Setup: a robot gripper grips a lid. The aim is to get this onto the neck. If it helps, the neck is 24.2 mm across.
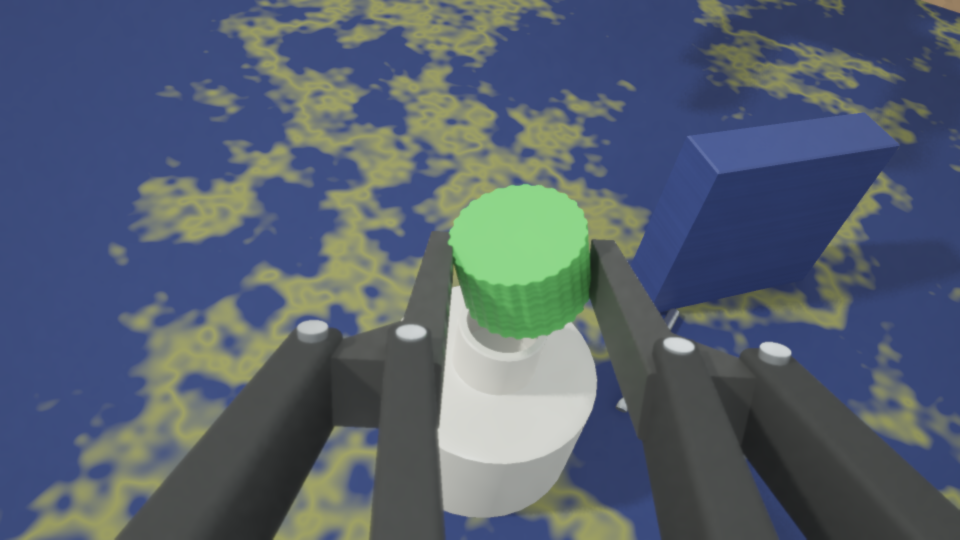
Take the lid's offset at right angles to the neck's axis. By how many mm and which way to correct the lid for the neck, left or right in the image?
3 mm left
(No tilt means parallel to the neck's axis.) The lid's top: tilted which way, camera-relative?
Toward the camera.
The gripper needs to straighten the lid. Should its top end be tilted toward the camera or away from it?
away
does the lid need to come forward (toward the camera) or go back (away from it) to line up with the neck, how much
back, 5 mm
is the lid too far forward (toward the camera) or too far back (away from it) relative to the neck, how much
too far forward, 5 mm
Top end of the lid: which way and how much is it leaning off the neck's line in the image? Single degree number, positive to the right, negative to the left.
-16°
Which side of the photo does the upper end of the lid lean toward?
The left.
